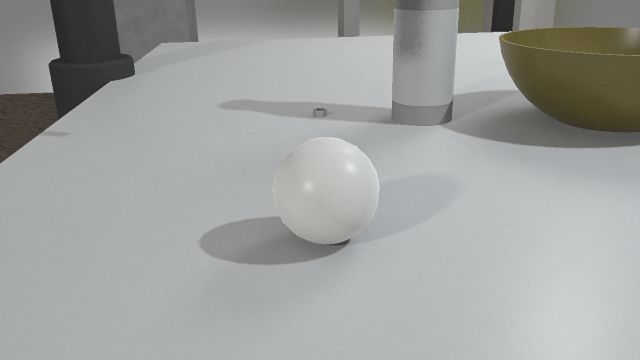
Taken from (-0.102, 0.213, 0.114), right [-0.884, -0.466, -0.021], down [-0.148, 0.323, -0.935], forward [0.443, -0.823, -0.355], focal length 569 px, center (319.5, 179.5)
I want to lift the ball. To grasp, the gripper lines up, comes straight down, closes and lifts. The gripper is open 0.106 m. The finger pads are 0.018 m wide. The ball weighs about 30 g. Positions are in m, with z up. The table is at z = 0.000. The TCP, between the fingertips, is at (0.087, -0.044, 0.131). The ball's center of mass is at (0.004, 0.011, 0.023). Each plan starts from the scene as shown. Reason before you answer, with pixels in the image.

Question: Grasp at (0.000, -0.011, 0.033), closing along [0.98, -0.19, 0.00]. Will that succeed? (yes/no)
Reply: Open fingertips: (269, 135) and (462, 177)
Their height above the table: 0.033 m
Way in: clear.
The fingers overlap it by 0.008 m from their tips.
They meet a corner or a slope.
That's too steep for friction to hold.
Answer: no

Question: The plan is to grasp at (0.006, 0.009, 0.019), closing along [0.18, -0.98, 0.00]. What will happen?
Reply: Open fingertips: (278, 250) and (352, 158)
Their height above the table: 0.019 m
Way in: clear.
The fingers overlap it by 0.026 m from their tips.
Width at the pads: 0.045 m
Once gripped, the pads press on it head-on.
Weight: about 30 g
Center of mass: (326, 190), 0.002 m horizontally from the middle of where it's gripped
The pads can hold that.
Answer: It's held firmly, and lifts cleanly.

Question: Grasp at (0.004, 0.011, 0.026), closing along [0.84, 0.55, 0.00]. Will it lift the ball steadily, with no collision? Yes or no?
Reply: Open fingertips: (200, 189) and (445, 176)
Their height above the table: 0.026 m
Way in: clear.
The fingers overlap it by 0.019 m from their tips.
Width at the pads: 0.044 m
Once gripped, the pads press on it about 10° from head-on.
Weight: about 30 g
Center of mass: (326, 190), 0.000 m horizontally from the middle of where it's gripped
The pads can hold that.
Answer: Yes
